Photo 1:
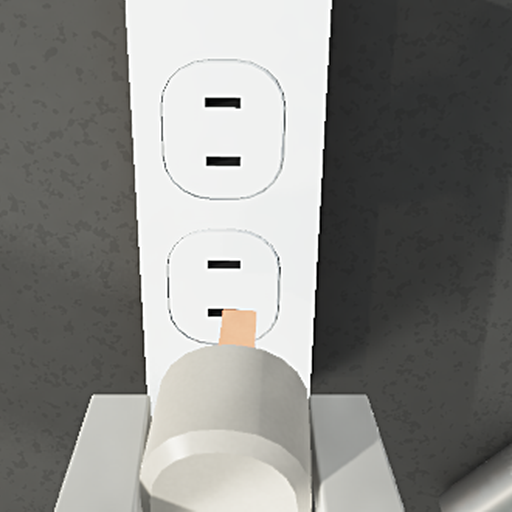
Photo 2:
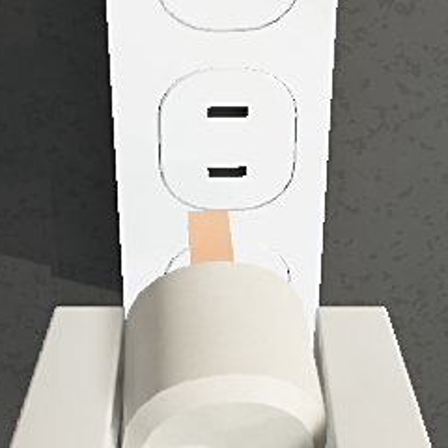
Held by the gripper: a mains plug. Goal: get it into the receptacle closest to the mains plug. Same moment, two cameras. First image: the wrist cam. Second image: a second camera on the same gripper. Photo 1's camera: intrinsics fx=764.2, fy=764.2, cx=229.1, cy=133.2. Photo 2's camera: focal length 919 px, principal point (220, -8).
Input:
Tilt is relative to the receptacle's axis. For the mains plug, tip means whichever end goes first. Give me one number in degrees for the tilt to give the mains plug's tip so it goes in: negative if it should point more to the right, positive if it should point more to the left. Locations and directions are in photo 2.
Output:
-3°

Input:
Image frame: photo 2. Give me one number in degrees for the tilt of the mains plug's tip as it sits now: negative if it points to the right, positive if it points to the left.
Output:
+3°

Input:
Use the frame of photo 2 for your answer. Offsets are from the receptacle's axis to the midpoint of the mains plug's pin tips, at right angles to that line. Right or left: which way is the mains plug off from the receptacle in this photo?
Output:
It's off to the left.

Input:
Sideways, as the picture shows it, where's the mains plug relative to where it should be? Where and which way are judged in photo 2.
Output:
Too far left

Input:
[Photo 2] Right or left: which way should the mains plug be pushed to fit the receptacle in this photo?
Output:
It should be pushed to the right.

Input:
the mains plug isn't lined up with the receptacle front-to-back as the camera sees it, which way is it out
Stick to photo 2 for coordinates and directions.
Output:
back, away from the camera

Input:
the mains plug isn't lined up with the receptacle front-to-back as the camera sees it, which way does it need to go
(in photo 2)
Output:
forward, toward the camera

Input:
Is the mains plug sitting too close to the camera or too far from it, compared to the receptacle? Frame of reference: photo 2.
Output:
Too far
